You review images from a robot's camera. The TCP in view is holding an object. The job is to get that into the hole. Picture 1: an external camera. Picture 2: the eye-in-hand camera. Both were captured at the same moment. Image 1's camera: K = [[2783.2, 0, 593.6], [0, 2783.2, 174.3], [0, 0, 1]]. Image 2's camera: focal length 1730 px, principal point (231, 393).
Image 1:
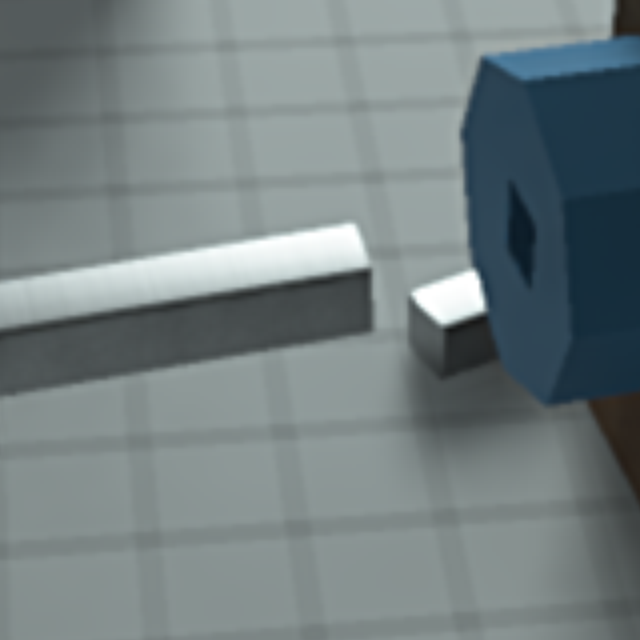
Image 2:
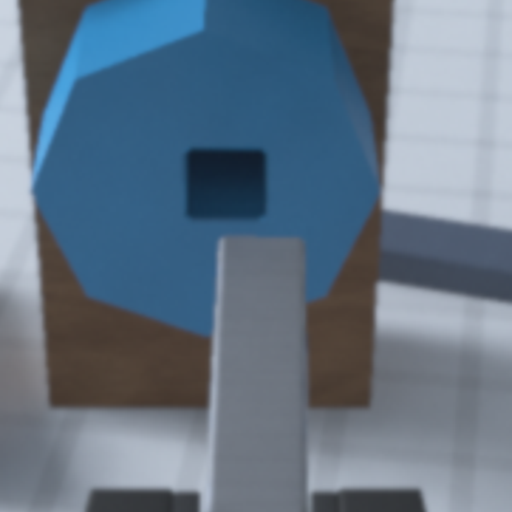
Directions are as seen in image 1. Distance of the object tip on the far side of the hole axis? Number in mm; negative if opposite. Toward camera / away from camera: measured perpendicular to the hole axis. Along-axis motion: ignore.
-3.1

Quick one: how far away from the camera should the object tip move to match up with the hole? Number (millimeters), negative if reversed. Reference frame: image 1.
3.1

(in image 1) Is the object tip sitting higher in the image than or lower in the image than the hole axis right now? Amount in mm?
lower, 2.0 mm

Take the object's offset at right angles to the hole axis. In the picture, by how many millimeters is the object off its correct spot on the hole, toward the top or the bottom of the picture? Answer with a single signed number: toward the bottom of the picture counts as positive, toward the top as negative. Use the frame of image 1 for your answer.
+2.0 mm

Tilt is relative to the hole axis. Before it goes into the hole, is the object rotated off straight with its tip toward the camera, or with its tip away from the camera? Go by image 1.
It's rotated with its tip toward the camera.

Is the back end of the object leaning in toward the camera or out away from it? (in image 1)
away
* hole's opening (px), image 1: (519, 235)
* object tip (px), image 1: (362, 278)
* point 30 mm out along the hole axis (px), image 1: (245, 277)
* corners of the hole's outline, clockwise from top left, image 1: (509, 178), (535, 226), (530, 293), (505, 244)
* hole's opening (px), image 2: (225, 185)
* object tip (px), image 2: (261, 272)
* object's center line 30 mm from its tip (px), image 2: (257, 466)
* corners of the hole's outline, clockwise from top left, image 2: (184, 149), (266, 149), (265, 219), (186, 219)
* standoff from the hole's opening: 18.4 mm
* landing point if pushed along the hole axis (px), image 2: (259, 182)
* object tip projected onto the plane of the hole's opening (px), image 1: (530, 252)

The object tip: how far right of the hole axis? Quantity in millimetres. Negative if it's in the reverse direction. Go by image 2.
3.7

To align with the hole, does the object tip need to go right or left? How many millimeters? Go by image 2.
left, 3.7 mm
